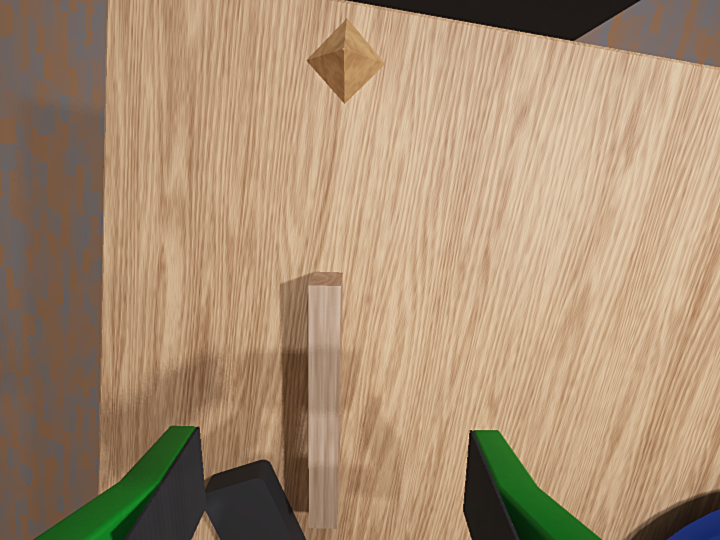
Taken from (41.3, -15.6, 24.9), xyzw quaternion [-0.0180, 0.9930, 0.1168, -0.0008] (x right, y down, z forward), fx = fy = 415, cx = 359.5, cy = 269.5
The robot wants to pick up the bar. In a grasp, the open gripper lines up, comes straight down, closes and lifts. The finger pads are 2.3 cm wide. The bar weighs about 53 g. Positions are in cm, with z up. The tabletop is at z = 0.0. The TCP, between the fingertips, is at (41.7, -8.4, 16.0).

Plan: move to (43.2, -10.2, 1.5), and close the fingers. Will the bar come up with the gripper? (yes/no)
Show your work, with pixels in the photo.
Open fingertips: (269, 265) and (382, 266)
Their height above the table: 1.5 cm
Way in: clear.
The fingers overlap it by 1.7 cm from their tips.
Width at the pads: 1.7 cm
Once gripped, the pads press on it head-on.
Weight: about 53 g
Center of mass: (325, 401), 7.9 cm horizontally from the middle of where it's gripped
The pads can hold that.
Answer: yes
